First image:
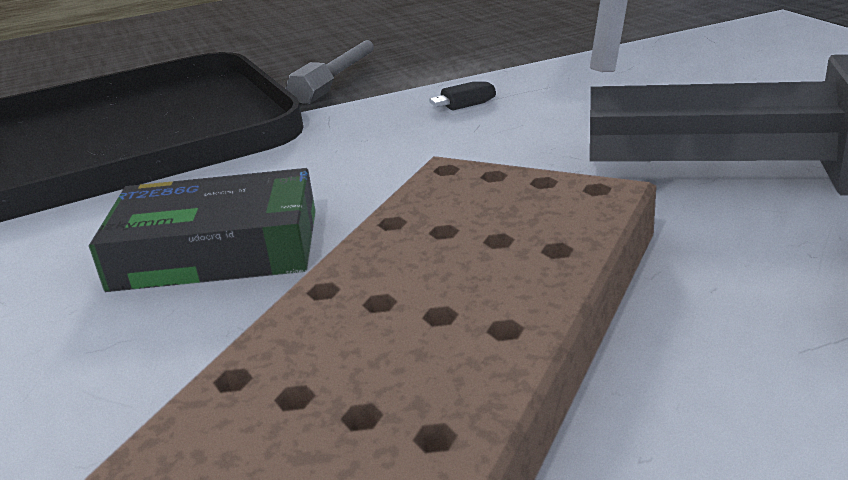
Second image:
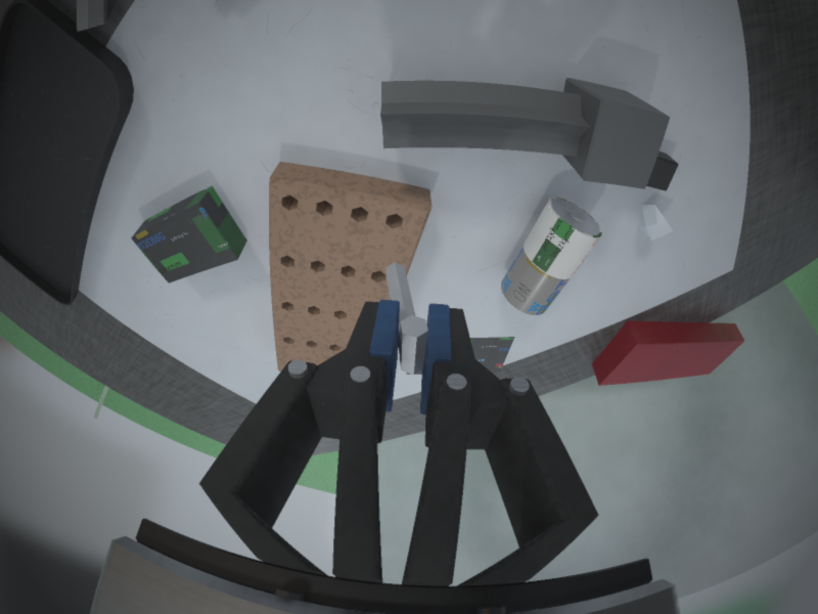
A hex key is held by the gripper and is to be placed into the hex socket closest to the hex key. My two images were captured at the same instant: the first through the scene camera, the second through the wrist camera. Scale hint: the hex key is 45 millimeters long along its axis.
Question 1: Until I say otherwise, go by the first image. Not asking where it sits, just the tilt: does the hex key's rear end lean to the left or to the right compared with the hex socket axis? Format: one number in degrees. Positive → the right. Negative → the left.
8

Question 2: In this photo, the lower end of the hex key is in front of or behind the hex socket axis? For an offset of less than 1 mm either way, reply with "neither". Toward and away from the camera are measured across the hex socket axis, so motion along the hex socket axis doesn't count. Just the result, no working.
Behind

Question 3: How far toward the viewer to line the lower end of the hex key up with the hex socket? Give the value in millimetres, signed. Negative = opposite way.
2.7

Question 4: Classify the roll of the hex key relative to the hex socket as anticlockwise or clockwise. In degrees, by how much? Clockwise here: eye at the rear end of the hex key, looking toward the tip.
13° anticlockwise

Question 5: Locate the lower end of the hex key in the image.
(602, 68)

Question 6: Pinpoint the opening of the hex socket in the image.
(597, 189)

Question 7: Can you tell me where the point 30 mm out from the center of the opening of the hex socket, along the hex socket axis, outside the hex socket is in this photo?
(598, 94)

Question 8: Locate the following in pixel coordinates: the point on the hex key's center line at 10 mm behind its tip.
(608, 33)

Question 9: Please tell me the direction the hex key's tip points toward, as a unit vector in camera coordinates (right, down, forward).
[-0.06, 0.87, 0.48]

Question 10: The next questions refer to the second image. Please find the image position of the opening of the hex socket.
(394, 221)

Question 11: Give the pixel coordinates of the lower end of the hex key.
(394, 269)

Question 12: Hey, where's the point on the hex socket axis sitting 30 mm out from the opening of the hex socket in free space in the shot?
(393, 263)

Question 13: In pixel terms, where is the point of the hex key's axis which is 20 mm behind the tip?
(402, 307)

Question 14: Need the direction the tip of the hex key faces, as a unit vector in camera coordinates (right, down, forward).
[-0.16, -0.72, 0.68]

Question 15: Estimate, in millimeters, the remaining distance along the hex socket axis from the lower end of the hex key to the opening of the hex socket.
36.7 mm

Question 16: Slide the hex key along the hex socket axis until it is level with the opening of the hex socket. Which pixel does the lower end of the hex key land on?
(396, 216)

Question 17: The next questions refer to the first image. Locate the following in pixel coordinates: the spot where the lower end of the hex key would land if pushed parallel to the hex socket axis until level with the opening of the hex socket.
(600, 185)

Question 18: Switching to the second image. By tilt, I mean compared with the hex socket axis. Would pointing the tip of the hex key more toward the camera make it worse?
No

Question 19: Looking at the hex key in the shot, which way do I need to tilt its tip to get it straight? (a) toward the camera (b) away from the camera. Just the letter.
a
